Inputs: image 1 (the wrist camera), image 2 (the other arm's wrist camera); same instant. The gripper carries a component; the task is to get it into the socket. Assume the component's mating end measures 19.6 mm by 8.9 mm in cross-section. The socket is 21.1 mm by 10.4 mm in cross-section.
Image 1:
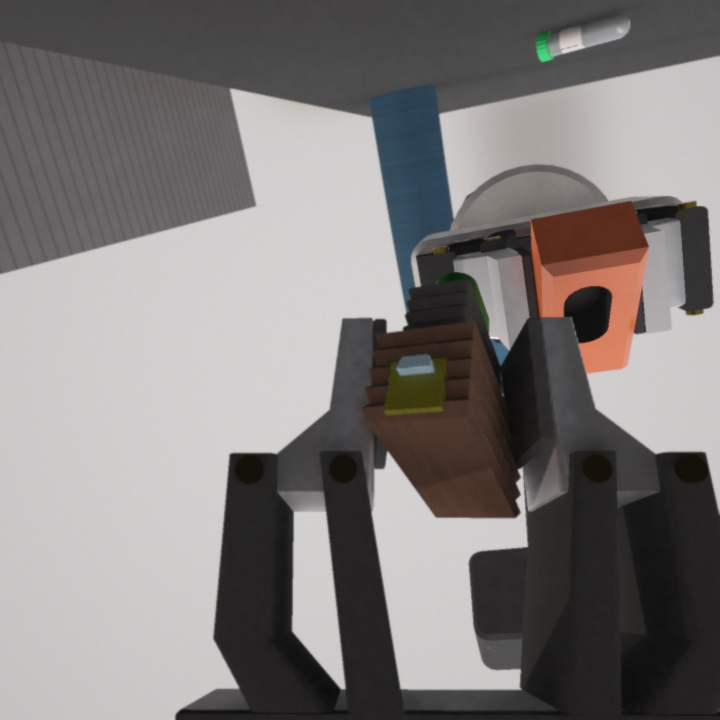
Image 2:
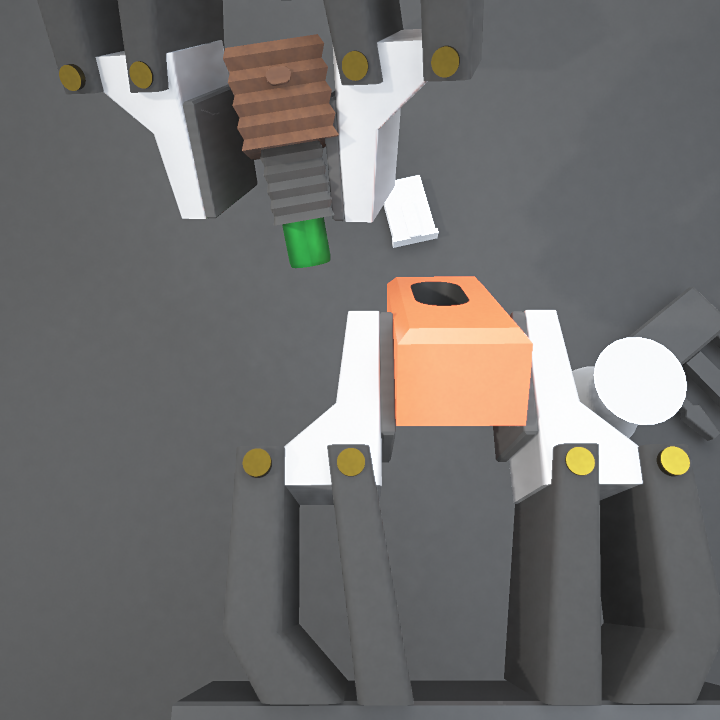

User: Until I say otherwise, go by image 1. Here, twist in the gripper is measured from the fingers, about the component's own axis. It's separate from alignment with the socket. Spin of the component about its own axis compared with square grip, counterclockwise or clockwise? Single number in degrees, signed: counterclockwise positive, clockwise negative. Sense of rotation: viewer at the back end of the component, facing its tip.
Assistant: 22

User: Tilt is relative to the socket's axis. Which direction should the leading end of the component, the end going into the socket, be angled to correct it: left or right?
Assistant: left

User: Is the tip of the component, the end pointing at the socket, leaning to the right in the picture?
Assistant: Yes

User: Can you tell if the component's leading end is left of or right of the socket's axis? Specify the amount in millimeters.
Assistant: 25.2 mm left

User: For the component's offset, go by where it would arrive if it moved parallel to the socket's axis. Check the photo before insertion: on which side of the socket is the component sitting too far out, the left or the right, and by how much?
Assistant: The left, 25.2 mm

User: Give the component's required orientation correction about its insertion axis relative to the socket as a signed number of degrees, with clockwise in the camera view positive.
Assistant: 8°

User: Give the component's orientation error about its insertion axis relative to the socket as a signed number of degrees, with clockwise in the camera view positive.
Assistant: -8°

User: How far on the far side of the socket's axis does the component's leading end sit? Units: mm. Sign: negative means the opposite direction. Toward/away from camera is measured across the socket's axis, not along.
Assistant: -18.6

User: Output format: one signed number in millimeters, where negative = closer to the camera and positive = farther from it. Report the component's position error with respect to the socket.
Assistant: -18.6

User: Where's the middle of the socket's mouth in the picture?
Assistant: [586, 316]

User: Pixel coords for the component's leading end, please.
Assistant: [463, 302]

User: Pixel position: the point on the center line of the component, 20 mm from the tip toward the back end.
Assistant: [456, 379]

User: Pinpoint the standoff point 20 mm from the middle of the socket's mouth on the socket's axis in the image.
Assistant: [607, 389]

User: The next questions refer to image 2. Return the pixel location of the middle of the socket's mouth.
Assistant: [438, 292]

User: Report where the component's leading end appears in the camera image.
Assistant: [309, 261]

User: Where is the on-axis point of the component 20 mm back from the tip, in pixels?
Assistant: [292, 167]

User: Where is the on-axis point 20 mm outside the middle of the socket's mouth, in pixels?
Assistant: [442, 188]

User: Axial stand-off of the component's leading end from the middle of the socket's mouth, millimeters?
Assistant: 3.5 mm

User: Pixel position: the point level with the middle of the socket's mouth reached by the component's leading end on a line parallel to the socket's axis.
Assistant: [310, 276]

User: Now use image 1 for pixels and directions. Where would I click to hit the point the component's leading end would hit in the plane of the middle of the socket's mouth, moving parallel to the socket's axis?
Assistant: [461, 289]

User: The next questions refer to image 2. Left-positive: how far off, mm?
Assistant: 27.0 mm

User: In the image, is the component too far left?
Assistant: Yes
